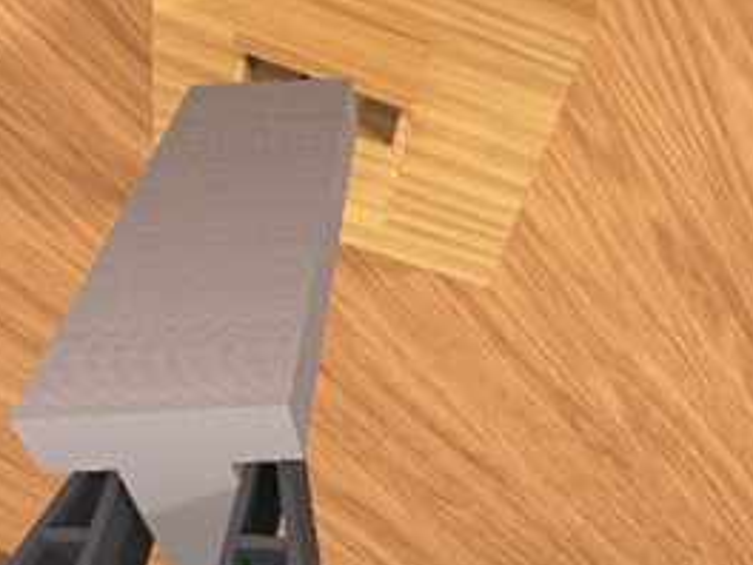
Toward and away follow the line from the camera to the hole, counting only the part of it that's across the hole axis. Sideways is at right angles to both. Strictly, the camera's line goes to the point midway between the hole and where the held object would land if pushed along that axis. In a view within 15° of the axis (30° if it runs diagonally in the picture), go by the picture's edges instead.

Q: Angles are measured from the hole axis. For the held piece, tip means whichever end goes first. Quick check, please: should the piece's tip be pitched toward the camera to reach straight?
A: Yes
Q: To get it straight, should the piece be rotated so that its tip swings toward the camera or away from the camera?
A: Toward the camera
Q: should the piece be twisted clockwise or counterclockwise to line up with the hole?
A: clockwise
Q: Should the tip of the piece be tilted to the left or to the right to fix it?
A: The tip should be tilted to the right.
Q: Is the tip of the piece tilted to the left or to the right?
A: The tip is tilted to the left.
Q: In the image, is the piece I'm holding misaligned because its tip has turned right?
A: No
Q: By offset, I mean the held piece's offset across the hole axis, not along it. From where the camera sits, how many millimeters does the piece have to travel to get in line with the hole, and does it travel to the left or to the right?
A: 4.6 mm, to the right
